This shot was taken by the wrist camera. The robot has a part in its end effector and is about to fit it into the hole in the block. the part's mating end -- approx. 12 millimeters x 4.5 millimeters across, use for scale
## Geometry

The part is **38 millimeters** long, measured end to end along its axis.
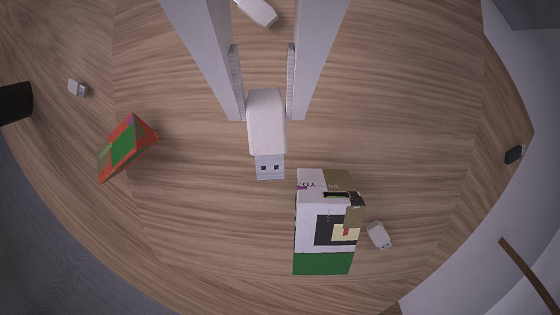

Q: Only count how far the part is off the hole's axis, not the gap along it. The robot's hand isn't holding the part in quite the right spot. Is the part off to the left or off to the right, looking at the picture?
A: It's off to the left.
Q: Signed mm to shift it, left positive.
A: -31 mm
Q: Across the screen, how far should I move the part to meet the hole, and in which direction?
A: 31 mm to the right
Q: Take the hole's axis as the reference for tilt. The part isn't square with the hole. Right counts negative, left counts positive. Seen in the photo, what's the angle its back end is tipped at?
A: 3°
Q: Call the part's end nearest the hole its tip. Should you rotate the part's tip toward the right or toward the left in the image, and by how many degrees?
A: Toward the left, 3°
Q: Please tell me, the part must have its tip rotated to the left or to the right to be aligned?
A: To the left.
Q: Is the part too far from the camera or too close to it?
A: Too close to the camera, by 10 mm.
